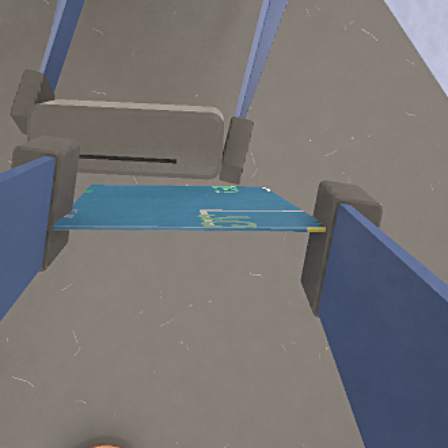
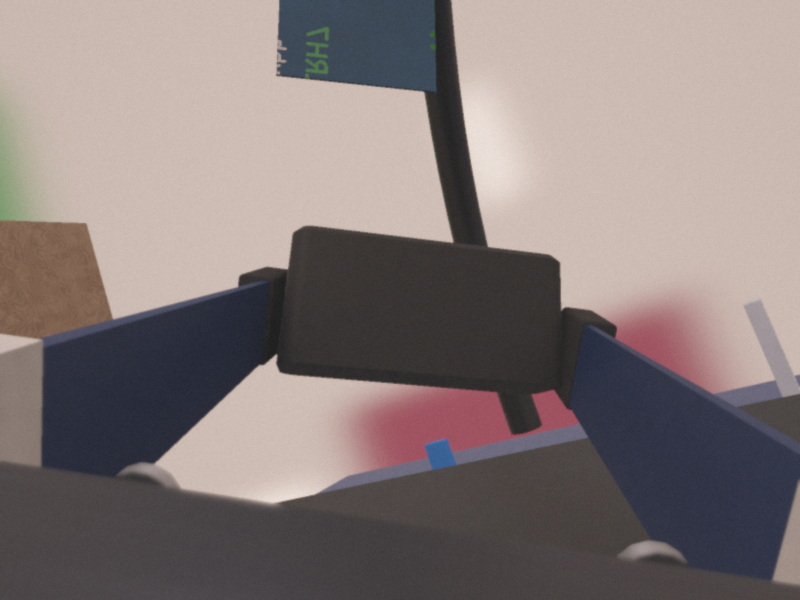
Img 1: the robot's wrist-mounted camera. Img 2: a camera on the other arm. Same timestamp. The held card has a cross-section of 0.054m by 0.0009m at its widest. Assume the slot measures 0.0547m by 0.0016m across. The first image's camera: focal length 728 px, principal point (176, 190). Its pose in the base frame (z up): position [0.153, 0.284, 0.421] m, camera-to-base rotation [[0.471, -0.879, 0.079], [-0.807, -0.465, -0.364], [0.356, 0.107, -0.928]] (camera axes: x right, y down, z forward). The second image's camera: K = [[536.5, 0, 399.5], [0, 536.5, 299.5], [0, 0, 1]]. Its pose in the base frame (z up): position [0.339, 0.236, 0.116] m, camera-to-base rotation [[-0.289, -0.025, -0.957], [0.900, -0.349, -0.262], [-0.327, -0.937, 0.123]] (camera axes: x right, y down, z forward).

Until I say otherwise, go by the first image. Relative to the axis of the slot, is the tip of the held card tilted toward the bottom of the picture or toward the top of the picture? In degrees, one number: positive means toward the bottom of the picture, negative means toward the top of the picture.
4

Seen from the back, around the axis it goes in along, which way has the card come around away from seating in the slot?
Counterclockwise

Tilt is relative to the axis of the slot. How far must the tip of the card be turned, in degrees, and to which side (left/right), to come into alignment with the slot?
5 degrees, right

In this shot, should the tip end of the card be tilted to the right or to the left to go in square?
It should be tilted to the right.

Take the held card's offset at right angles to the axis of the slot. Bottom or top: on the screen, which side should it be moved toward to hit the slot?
top

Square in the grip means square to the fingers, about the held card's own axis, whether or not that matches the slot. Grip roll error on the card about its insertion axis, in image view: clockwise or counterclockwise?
counterclockwise

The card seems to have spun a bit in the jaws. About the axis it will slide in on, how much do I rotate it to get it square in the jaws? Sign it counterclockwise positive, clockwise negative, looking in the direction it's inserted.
-8°
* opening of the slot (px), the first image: (107, 157)
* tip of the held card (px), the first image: (177, 187)
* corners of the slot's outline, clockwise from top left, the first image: (41, 152), (174, 159), (174, 163), (41, 156)
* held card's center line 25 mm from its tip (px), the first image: (180, 195)
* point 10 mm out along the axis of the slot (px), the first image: (103, 161)
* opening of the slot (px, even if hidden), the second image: (439, 263)
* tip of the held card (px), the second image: (358, 84)
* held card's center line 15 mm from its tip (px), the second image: (358, 44)
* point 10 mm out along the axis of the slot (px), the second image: (441, 233)
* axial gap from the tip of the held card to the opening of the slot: 60.1 mm
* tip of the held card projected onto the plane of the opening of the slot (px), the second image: (341, 251)
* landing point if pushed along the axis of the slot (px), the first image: (185, 161)
